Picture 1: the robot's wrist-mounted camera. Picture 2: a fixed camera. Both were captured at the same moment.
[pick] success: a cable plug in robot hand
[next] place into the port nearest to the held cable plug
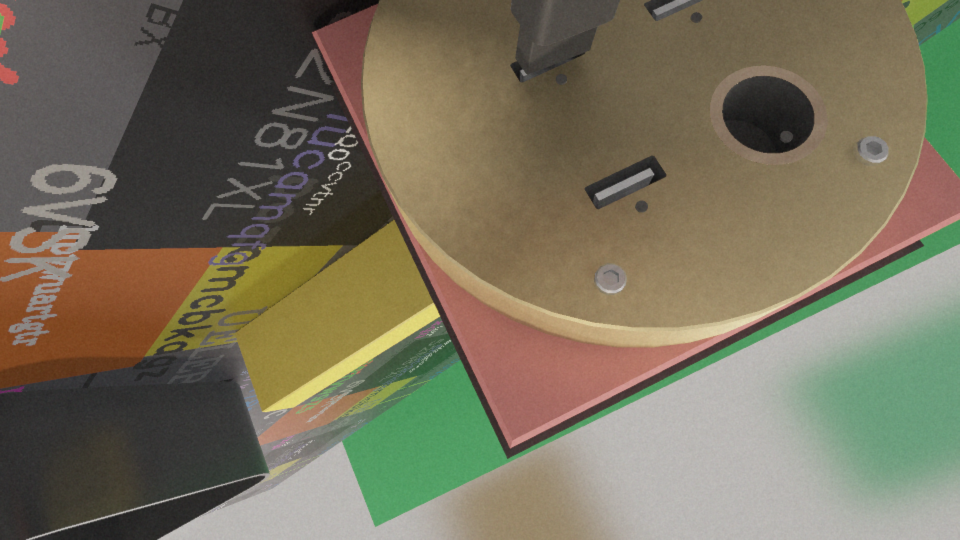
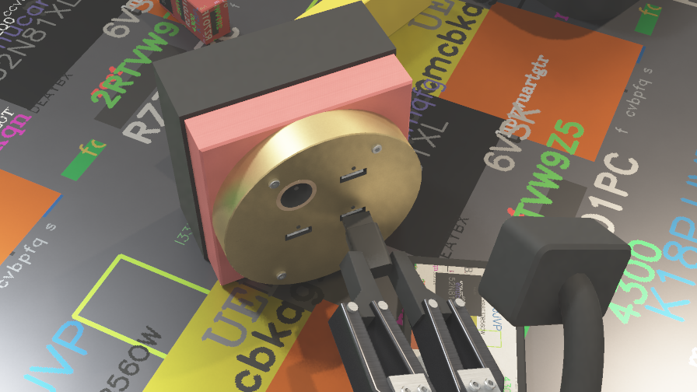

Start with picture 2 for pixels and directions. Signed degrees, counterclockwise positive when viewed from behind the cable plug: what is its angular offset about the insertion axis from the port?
+2
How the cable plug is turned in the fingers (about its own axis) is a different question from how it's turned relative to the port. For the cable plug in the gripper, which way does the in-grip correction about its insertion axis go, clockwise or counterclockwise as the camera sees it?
clockwise
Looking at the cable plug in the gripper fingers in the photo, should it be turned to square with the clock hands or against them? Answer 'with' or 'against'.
with
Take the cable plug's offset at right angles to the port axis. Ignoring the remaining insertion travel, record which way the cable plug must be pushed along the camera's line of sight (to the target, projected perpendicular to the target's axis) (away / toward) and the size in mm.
Away, 1.5 mm
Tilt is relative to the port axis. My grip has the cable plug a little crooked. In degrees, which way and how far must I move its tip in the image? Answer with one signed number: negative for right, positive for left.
8°
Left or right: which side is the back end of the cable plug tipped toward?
Left
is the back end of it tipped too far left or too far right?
left
